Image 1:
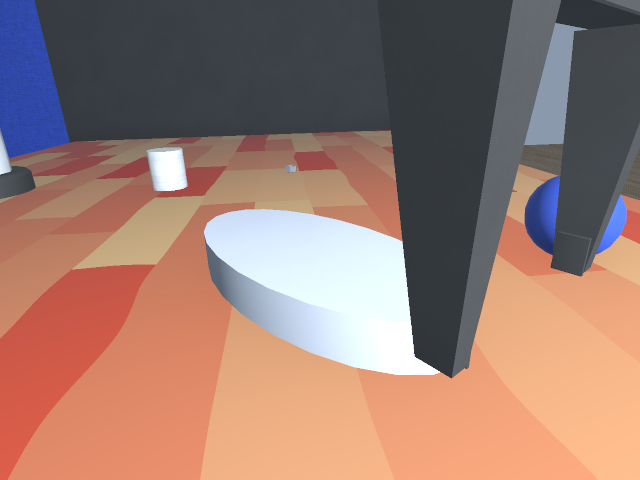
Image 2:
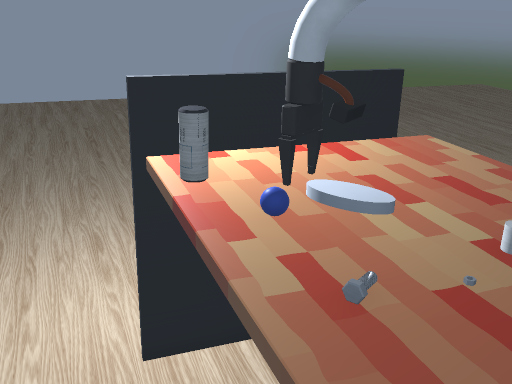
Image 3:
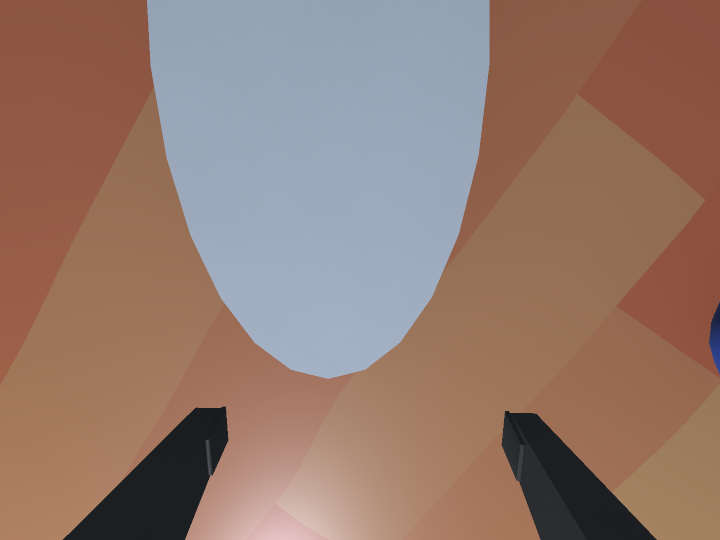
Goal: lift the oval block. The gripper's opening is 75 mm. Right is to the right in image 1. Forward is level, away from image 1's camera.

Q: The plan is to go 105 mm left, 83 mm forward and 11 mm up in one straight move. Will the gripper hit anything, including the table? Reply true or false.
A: false
